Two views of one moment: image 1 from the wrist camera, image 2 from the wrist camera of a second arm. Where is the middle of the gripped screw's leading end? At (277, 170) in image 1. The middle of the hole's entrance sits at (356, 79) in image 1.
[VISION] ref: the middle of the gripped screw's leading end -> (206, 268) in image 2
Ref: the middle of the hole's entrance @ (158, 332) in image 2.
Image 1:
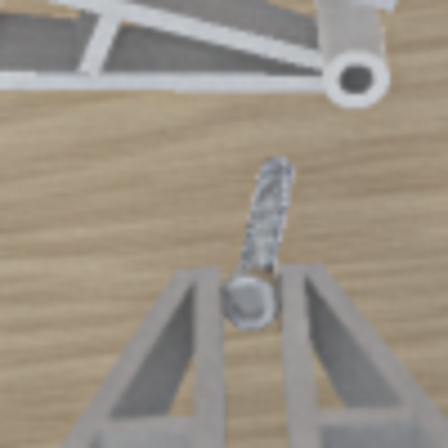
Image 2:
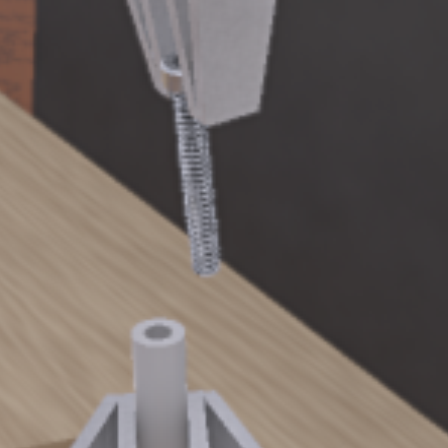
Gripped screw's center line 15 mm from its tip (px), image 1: (261, 248)
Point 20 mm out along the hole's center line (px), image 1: (372, 198)
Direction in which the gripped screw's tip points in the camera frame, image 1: [0.12, -0.39, 0.91]
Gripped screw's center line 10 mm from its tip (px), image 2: (198, 190)
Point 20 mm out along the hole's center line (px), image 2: (150, 168)
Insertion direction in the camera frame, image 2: [0.05, 0.87, 0.48]
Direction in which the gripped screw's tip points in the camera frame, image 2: [0.12, 0.78, 0.61]
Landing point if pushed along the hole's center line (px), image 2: (208, 359)
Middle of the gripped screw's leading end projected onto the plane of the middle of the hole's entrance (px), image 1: (272, 106)
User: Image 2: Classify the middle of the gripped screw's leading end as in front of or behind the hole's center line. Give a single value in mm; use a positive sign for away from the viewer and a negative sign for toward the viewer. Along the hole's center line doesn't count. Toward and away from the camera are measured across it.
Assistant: -6
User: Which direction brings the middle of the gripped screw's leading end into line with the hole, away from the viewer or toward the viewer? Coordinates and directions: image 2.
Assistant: Away
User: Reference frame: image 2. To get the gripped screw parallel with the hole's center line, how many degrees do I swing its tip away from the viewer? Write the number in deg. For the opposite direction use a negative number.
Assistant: -9
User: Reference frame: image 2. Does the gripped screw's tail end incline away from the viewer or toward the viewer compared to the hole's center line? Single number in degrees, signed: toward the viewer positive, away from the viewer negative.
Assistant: +9
